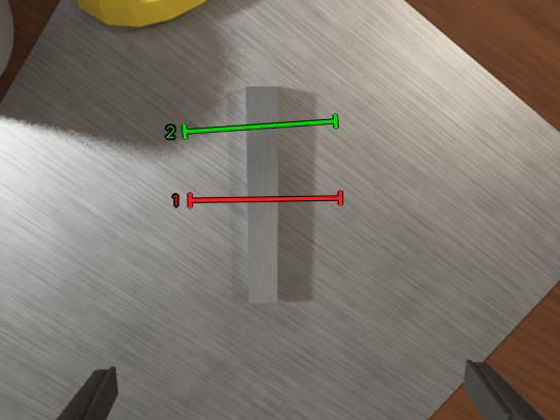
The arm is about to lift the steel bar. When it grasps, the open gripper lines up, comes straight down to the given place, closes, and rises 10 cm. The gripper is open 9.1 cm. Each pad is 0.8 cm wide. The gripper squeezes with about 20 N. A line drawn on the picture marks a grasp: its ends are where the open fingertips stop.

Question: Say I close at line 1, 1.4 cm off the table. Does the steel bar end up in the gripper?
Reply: Yes
